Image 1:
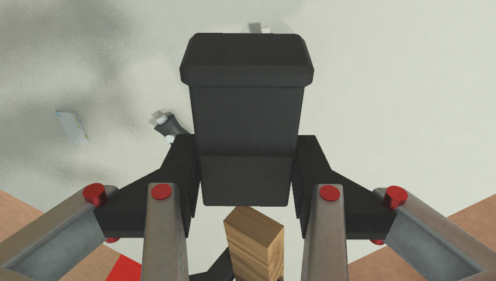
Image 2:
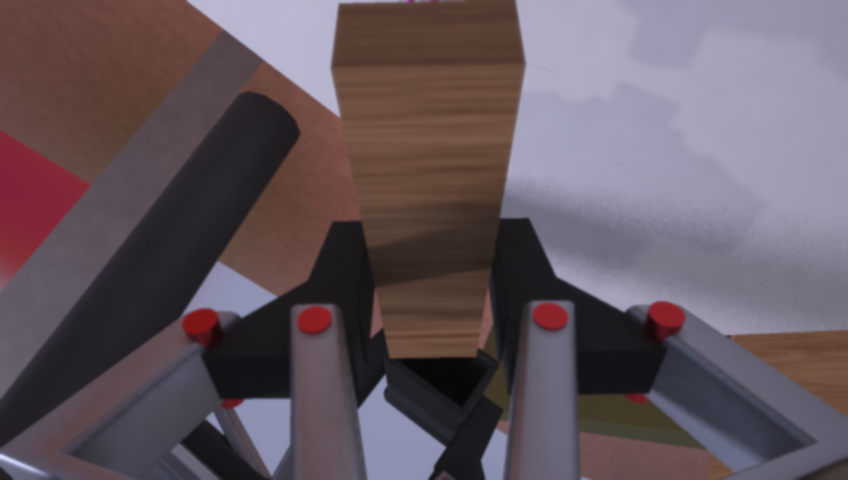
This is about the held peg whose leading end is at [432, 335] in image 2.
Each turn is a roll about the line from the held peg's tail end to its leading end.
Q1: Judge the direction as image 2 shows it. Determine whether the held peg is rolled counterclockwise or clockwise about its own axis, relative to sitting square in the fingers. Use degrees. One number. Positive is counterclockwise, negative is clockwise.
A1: 0
